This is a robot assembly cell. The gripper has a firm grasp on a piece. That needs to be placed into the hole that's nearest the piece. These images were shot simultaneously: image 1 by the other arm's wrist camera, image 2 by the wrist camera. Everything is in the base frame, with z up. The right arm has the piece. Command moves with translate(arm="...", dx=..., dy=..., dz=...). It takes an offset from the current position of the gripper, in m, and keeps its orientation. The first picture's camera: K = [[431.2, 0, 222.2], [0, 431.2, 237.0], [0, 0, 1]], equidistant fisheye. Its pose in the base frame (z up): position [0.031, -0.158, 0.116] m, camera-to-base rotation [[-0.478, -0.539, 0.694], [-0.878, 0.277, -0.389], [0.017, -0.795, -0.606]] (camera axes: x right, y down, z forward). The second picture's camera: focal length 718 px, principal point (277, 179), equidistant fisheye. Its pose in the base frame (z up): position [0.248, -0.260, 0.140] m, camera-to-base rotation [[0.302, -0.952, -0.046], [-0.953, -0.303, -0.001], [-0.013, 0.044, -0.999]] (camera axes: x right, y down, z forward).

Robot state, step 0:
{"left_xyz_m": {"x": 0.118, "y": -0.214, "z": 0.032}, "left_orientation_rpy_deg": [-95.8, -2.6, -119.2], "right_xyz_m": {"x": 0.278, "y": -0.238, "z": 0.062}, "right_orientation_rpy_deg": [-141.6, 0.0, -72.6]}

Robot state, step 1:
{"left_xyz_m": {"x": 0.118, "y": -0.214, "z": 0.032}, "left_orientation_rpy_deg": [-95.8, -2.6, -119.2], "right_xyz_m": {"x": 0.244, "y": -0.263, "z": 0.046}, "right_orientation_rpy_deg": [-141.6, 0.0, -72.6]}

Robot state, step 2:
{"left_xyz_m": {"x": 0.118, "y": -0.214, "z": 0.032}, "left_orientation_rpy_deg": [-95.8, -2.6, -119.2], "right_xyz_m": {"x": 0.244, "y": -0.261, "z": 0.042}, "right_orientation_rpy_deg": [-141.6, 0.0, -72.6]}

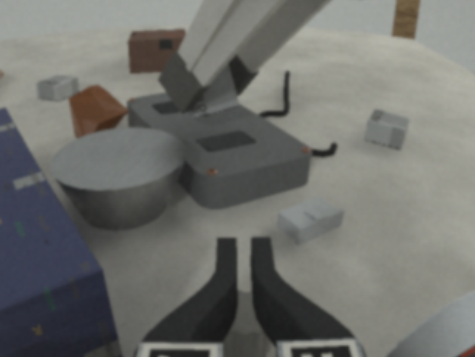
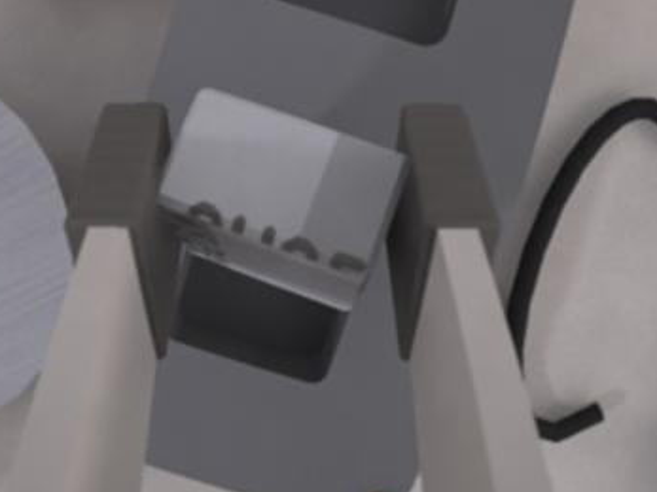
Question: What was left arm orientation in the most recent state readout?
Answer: [-95.8, -2.6, -119.2]
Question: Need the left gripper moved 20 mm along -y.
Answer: translate(arm="left", dx=0.000, dy=-0.020, dz=0.000)
